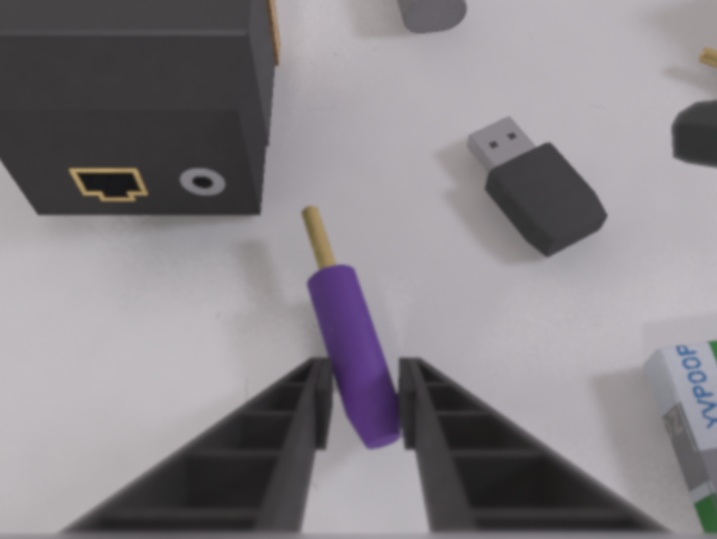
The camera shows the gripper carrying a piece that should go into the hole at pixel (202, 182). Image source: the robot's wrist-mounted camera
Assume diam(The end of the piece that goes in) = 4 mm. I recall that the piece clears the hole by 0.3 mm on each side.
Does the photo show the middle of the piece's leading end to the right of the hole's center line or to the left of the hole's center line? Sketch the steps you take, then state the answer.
Tip at (309, 209), hole at (202, 182)
Gap along the axis ≈ 4.0 mm
Pushed straight in, it lands at (309, 194)
Its miss has a component of 107.6 px right
Scale that way ≈ 4.66 px/mm
Offset = 107.6 / 4.66 = 23.1 mm
Final answer: Right
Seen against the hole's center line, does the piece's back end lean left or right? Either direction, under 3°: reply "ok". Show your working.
Tip at (309, 209)
50 mm back along its center line: (376, 421)
If it were straight, that would be at (299, 431)
The difference has a component of 75.9 px right
At about 5.31 px/mm, that's 75.9 / 5.31 = 14.3 mm
Its back end leans asin(14.3 / 50) = 17° that way, so its tip points left
Final answer: Right
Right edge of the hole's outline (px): (213, 183)
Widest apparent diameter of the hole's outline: 22 px
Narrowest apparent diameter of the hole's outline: 13 px
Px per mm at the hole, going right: 4.8
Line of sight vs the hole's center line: 54°
